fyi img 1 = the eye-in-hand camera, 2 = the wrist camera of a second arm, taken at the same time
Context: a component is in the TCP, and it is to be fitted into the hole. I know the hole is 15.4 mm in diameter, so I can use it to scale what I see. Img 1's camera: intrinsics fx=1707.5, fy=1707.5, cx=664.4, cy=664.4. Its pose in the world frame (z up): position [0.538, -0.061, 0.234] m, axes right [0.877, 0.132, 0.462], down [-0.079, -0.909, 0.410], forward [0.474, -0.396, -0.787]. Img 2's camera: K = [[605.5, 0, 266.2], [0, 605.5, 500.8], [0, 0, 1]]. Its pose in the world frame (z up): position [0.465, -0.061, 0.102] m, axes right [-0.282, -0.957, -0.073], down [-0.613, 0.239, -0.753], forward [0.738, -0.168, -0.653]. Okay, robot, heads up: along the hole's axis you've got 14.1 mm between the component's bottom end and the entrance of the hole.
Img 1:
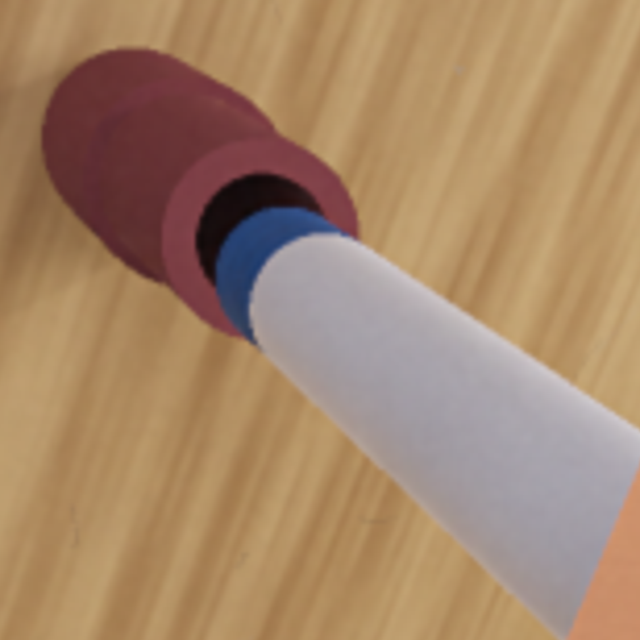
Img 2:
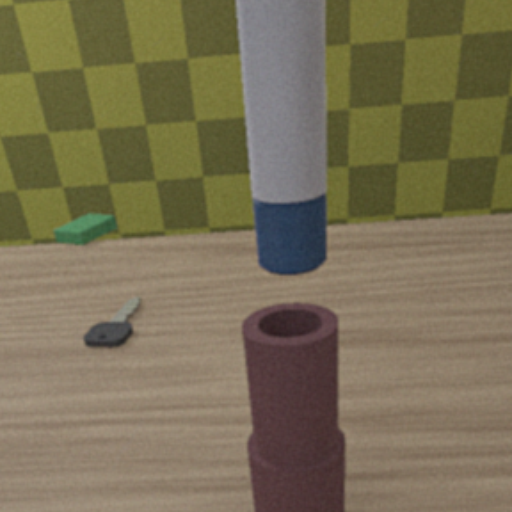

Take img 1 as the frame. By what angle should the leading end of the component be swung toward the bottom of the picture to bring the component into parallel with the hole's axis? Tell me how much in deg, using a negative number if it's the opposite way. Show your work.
Leading end at [283, 276]
50 mm back along its center line: [451, 412]
If it were straight, that would be at [453, 413]
The difference has a component of 1.0 px toward the top of the picture
At about 11.39 px/mm, that's 1.0 / 11.39 = 0.1 mm
Its tail end leans asin(0.1 / 50) = 0° that way
So: 0
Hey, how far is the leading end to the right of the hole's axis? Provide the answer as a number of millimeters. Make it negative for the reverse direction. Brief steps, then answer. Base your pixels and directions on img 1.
Leading end at [283, 276], hole at [263, 242]
Gap along the axis ≈ 14.1 mm
Pushed straight in, it lands at [247, 247]
Its miss has a component of 16.7 px to the left
Scale that way ≈ 8.72 px/mm
Offset = 16.7 / 8.72 = 1.9 mm
So: -1.9
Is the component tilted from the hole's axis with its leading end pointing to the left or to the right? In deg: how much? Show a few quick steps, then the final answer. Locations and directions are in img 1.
Leading end at [283, 276]
50 mm back along its center line: [451, 412]
If it were straight, that would be at [453, 413]
The difference has a component of 1.6 px to the left
At about 11.31 px/mm, that's 1.6 / 11.31 = 0.1 mm
Its tail end leans asin(0.1 / 50) = 0° that way
So: 0°
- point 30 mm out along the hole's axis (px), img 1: [346, 306]
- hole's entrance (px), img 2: [290, 322]
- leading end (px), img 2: [292, 264]
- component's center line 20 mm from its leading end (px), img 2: [287, 161]
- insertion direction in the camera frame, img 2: [0.07, 0.75, 0.65]
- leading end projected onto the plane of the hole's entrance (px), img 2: [295, 325]
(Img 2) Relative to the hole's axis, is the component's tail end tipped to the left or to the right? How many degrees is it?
0°
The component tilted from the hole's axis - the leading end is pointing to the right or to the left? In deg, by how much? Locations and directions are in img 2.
0°
